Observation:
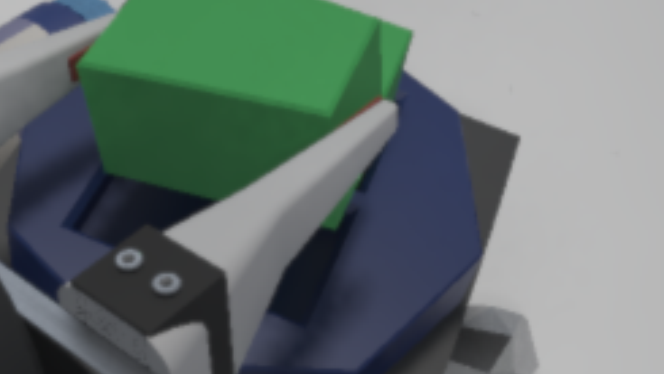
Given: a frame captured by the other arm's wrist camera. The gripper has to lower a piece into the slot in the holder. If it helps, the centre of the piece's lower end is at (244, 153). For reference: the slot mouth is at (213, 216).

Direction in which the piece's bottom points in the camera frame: [0.16, 0.70, 0.70]
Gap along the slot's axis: 17.1 mm
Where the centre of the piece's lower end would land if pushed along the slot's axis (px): (237, 197)

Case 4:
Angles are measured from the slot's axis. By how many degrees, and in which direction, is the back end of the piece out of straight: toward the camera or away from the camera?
5°, away from the camera

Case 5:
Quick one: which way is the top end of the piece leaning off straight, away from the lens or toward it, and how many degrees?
Away from the lens, 5°

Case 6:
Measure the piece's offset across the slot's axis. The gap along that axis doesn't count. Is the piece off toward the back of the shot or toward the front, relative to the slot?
Toward the back

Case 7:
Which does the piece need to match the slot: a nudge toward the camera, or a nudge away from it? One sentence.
It needs a nudge toward the camera.

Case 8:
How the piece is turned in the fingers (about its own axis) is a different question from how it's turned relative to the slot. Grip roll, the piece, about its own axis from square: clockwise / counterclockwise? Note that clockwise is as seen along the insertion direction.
Counterclockwise
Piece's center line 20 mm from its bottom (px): (235, 88)

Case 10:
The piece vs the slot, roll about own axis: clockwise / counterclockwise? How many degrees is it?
Clockwise, 1°
